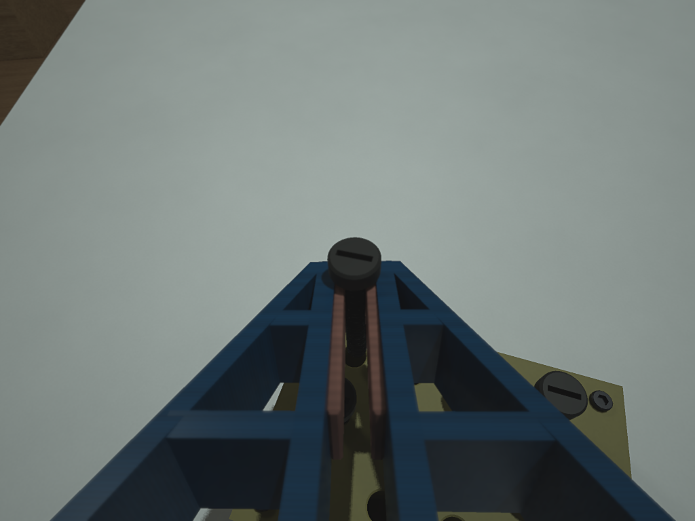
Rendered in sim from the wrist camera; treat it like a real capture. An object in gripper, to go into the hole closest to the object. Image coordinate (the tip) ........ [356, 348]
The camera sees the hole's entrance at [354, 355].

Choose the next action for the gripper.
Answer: Swing the object's rear end 2.8° closer to the camera, pivoting on its tip. Shift the object 0.6 mm left. Then guide it straight in.
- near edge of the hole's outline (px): [354, 366]
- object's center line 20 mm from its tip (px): [355, 307]
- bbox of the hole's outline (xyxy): [342, 343, 366, 366]
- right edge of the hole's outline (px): [366, 355]
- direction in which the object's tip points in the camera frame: [0.05, 0.62, 0.79]
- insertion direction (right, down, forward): [0.02, 0.58, 0.82]
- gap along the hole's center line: 4.3 mm
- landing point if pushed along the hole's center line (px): [356, 355]
